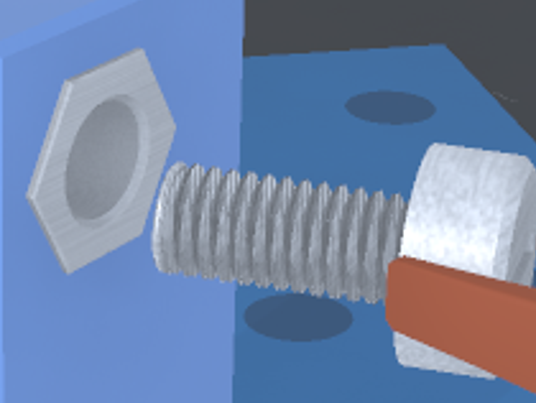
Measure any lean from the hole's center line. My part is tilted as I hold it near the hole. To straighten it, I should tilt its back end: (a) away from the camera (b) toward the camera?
b

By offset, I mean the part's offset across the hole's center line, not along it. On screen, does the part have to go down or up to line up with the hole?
Up

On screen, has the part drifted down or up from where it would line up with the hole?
Down

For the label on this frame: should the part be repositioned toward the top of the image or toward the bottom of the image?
Top

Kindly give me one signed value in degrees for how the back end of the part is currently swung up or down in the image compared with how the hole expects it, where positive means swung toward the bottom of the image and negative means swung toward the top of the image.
-8.0°
